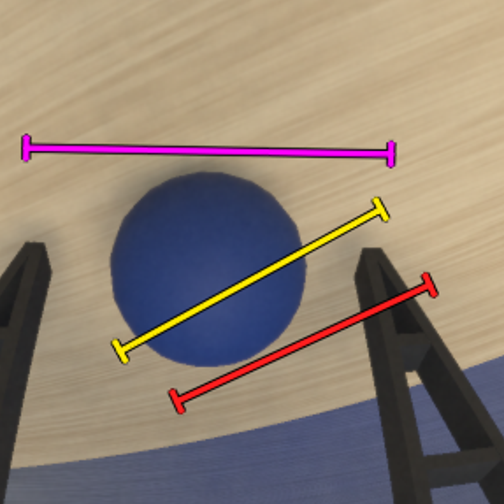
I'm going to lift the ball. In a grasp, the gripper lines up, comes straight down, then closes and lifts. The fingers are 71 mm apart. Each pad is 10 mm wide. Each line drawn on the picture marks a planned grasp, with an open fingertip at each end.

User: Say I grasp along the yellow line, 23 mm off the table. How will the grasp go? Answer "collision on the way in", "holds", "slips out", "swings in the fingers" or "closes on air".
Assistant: holds
